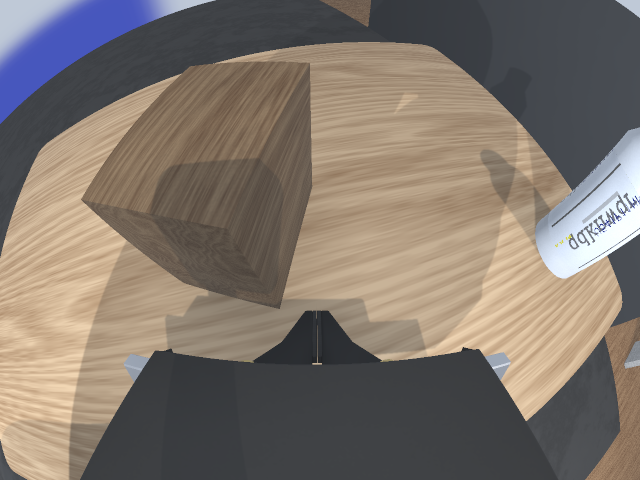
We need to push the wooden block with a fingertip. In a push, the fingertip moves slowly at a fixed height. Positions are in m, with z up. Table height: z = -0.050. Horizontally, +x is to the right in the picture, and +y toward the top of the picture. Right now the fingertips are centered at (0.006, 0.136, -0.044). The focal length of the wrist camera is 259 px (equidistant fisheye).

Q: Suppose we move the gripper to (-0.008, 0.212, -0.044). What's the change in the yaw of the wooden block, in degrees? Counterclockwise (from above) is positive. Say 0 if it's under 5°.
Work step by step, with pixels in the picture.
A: The push goes from (316, 313) to (293, 177).
In the picture, it goes mostly up.
The center of mass is at (228, 188). Projected to the push's height, it's at (246, 226).
The push's line passes right of the center of mass.
Pushing up, right of the center of mass, turns it counterclockwise.
Answer: 22
